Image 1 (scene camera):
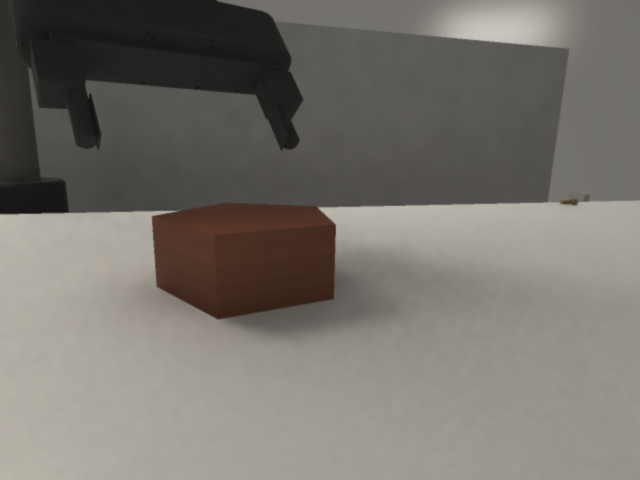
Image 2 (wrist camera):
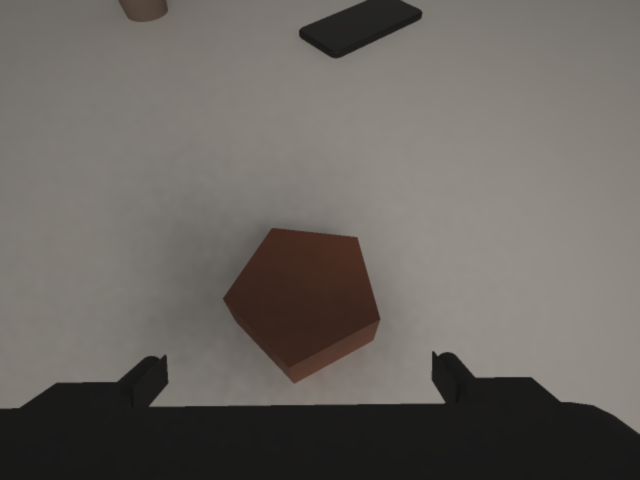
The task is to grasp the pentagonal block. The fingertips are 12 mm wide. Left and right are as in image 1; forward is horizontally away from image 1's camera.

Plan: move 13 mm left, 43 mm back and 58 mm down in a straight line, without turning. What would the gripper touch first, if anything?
The pentagonal block
